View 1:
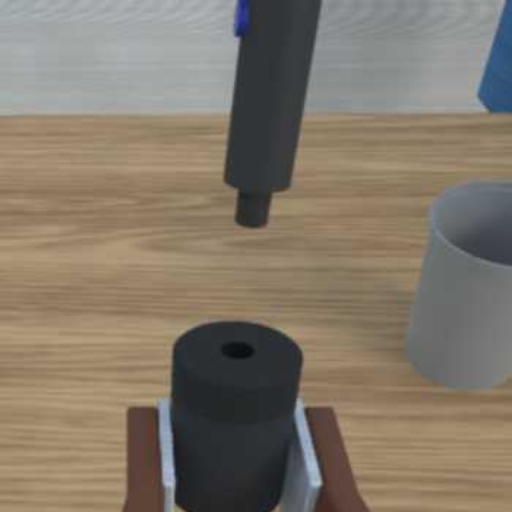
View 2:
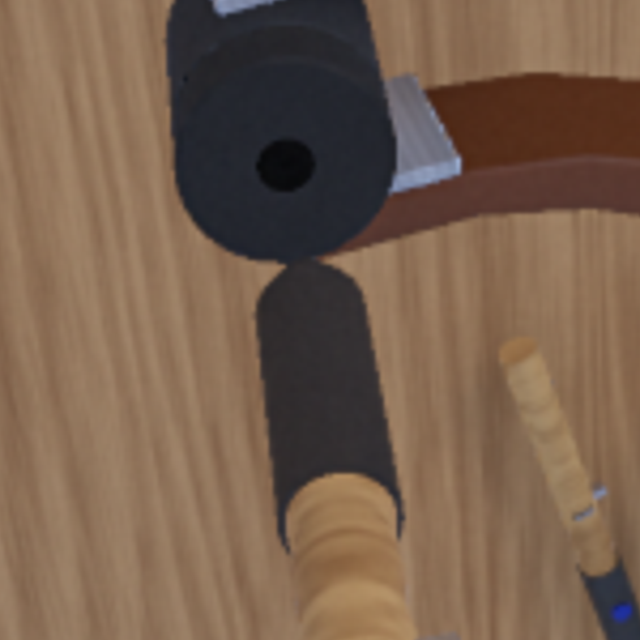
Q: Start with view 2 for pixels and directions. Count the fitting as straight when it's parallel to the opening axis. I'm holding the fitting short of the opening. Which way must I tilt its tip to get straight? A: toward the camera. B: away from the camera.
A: A
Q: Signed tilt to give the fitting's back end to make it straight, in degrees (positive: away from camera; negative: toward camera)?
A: +2°
